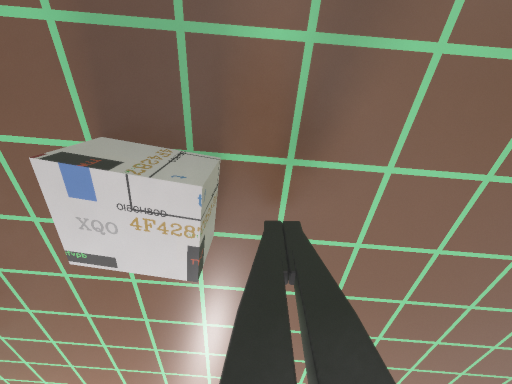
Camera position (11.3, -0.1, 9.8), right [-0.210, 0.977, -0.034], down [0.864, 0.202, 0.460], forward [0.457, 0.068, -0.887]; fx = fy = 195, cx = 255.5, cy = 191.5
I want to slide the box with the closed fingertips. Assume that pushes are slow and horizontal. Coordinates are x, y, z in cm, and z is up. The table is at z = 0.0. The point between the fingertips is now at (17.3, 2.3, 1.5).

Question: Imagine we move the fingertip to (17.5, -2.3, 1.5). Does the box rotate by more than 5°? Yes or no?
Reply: No
